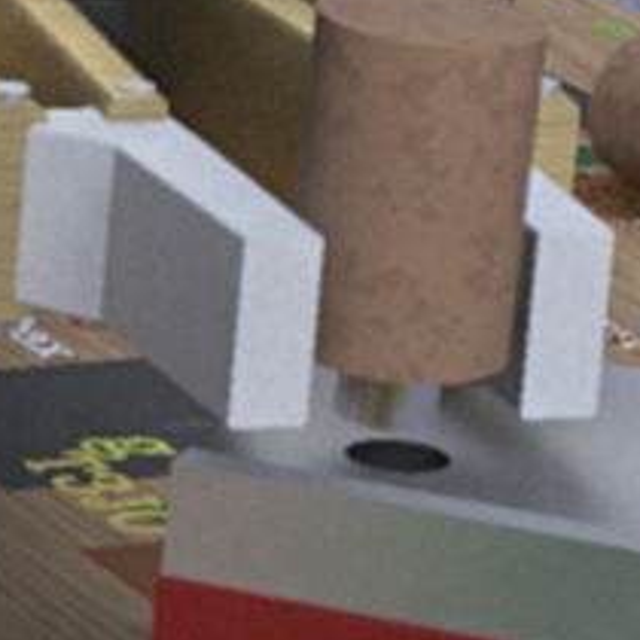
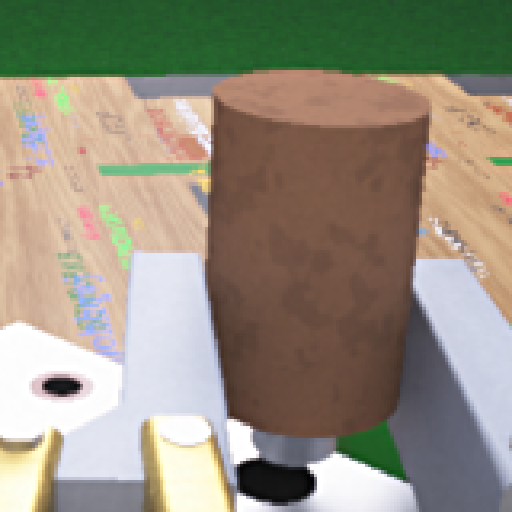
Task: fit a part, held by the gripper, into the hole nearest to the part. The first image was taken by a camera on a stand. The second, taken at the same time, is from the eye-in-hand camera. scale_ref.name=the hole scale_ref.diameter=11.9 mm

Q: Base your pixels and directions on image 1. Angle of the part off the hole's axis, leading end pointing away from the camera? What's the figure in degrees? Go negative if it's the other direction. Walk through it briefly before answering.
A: Leading end at (384, 415)
30 mm back along its center line: (416, 154)
If it were straight, that would be at (409, 150)
The difference has a component of 2.3 px toward the camera
At about 2.39 px/mm, that's 2.3 / 2.39 = 1.0 mm
Its rear end leans asin(1.0 / 30) = 2° that way, so its leading end points away from the camera
So: 2

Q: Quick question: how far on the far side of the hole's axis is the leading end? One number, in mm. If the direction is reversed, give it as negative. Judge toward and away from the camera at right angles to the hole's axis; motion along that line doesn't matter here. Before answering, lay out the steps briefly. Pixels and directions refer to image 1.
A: Image 1: leading end at (384, 415), hole at (397, 455)
Image 2: leading end at (293, 445), hole at (273, 479)
Let g be the gap along the axis, d the offset away from image 1's camera, and s the offset to the right in image 1
s ≈ -1.9 mm
In image 1 it looks 4.2 mm out along the axis: 0.95 g + 0.31 d = 4.2
In image 2 it looks 4.6 mm out along the axis: 0.84 g - 0.53 d + 0.13 s = 4.6
Solving: g = 4.9 mm, d = -1.4 mm
So: -1.4
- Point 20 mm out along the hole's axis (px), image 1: (414, 280)
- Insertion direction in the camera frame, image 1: [-0.09, 0.98, 0.20]
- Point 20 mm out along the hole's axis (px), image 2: (288, 342)
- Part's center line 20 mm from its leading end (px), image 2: (306, 302)
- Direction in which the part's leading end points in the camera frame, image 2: [-0.01, 0.94, 0.35]
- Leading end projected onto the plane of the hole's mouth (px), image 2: (289, 477)
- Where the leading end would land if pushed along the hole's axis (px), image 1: (380, 457)
